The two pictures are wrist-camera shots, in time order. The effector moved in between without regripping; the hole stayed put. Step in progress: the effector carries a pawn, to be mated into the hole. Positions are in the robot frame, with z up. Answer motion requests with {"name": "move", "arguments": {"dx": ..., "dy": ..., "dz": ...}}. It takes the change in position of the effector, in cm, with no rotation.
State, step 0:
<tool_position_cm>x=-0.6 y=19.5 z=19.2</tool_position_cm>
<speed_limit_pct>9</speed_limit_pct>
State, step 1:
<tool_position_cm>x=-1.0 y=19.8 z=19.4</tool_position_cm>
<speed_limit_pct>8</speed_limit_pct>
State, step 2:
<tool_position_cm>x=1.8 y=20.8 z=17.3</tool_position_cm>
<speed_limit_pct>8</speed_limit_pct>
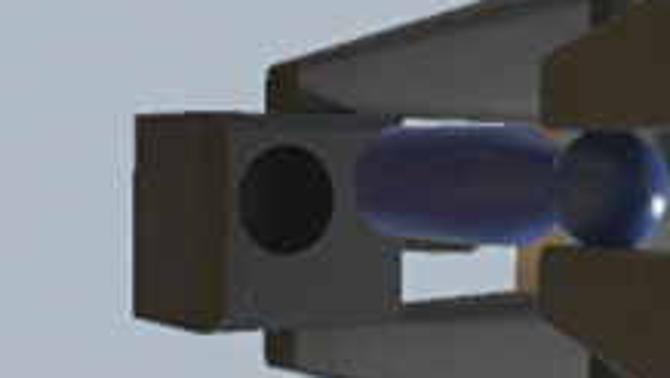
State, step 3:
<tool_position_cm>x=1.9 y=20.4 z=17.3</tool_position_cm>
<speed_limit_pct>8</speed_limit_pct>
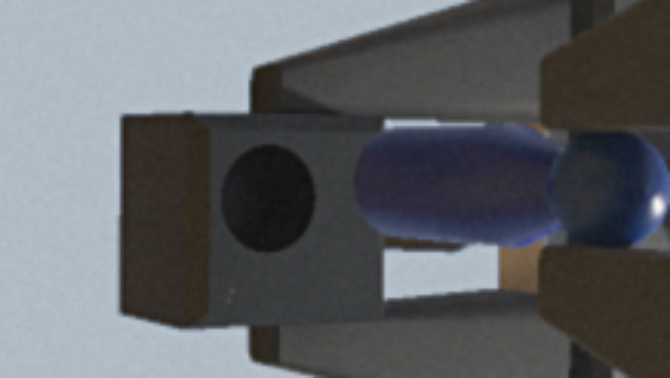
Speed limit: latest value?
8%
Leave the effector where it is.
{"name": "move", "arguments": {"dx": 0.0, "dy": 0.0, "dz": 0.0}}
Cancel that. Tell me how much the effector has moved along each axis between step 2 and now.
x=0.1 y=-0.4 z=0.0
